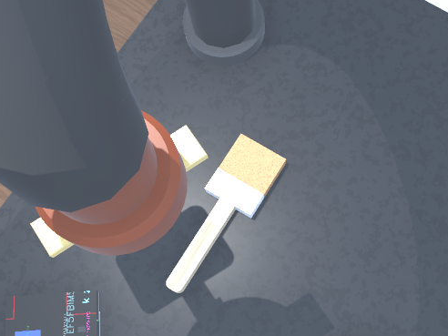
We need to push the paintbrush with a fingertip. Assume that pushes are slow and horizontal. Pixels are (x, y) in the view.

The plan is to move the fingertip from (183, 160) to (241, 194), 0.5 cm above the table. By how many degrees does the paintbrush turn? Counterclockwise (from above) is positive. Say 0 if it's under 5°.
-20
